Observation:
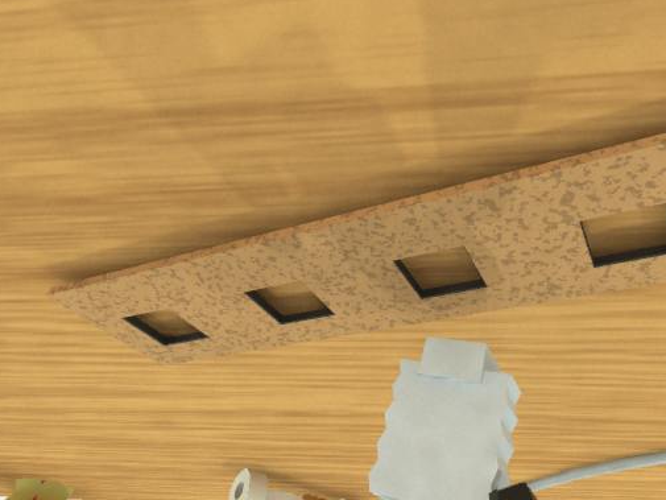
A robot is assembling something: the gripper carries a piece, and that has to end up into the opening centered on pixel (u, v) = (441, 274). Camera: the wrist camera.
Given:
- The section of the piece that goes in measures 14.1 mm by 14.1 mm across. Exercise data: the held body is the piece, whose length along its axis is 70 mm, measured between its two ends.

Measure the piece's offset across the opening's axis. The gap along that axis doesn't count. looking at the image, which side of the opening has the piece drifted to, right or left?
right
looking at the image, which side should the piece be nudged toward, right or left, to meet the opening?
left
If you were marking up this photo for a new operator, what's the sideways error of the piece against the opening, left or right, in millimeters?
Right, 5 mm
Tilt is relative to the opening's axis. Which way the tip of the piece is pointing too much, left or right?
It points too much to the right.
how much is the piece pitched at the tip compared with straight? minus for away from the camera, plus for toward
+7°
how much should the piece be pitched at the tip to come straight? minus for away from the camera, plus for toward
-7°
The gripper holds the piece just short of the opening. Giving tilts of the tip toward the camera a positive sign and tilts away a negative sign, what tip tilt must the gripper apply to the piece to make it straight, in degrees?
-7°
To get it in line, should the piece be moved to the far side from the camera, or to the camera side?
To the camera side, 15 mm.
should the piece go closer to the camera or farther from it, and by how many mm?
closer to the camera, 15 mm
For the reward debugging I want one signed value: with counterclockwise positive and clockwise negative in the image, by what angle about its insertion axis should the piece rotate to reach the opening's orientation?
4°
